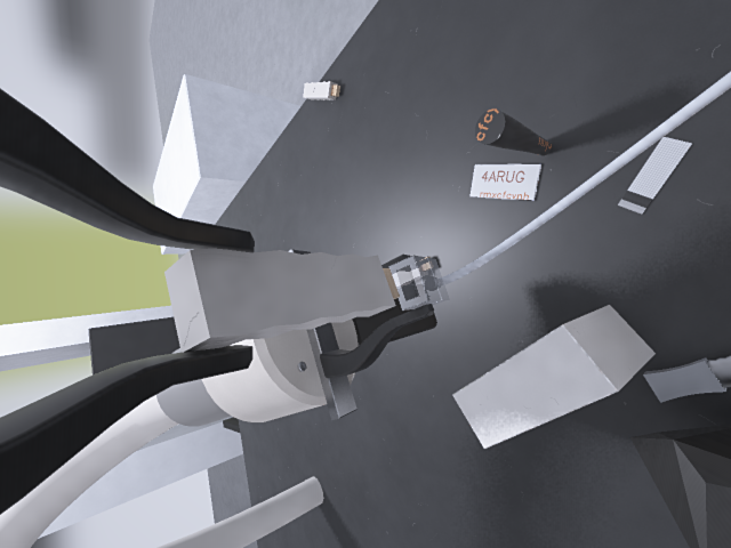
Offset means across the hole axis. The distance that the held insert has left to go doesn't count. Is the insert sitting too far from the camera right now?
Yes

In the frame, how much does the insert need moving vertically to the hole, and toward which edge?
0.8 mm, toward the top edge

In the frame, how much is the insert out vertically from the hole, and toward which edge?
0.8 mm, toward the bottom edge

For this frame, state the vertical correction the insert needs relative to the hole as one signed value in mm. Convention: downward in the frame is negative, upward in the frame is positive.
+0.8 mm

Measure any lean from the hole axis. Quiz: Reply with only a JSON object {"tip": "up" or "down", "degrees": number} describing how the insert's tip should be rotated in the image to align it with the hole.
{"tip": "down", "degrees": 3}

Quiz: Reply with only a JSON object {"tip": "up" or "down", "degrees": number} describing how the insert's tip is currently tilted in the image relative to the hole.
{"tip": "up", "degrees": 3}

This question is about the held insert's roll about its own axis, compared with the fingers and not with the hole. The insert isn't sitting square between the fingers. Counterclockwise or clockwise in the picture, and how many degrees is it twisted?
Counterclockwise, 19°
